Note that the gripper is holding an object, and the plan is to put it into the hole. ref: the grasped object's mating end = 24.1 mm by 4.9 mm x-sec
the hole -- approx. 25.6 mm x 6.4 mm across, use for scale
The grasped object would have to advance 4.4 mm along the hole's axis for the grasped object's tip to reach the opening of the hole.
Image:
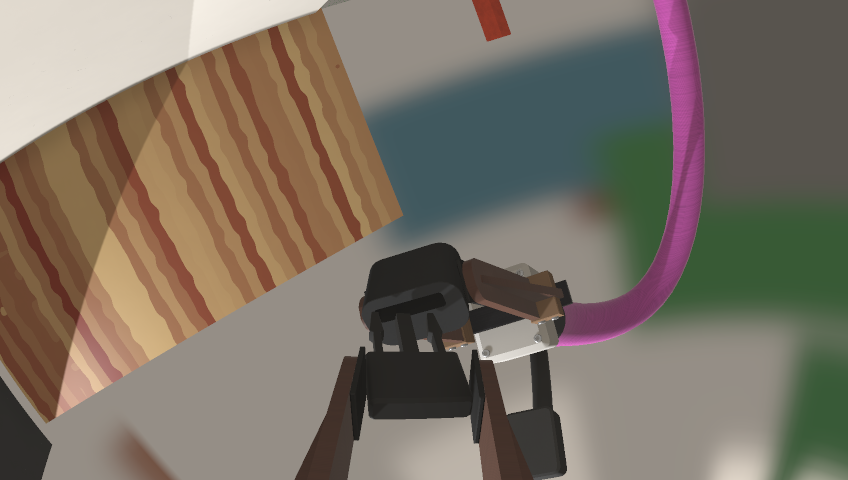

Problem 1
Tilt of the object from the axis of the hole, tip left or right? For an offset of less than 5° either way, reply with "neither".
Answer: left
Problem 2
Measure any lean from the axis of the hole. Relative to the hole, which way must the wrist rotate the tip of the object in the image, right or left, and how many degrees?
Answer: Right, 9 degrees
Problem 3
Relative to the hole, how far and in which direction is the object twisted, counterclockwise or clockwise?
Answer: It's twisted 28° clockwise.
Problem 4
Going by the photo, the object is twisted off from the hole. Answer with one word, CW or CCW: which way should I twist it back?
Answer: CCW
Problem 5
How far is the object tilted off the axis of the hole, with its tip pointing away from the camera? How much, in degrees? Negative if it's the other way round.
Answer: 9
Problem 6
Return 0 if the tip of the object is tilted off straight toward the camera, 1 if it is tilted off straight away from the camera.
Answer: 1
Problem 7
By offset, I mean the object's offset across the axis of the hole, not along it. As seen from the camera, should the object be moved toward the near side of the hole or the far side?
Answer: near
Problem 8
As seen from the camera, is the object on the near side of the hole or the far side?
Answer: far
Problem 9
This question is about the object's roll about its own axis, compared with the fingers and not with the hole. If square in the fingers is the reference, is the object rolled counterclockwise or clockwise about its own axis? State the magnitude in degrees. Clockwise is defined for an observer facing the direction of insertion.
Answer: clockwise, 5°
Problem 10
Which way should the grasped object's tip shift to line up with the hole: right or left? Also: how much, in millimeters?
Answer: right, 2.4 mm
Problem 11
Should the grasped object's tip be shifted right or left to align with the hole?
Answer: right
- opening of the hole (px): (409, 308)
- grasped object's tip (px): (402, 318)
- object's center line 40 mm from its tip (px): (419, 395)
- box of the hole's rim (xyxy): [373, 291, 447, 323]
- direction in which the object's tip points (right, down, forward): [-0.17, -0.38, 0.91]
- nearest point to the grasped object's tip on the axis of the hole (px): (409, 316)
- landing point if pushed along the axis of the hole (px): (402, 310)
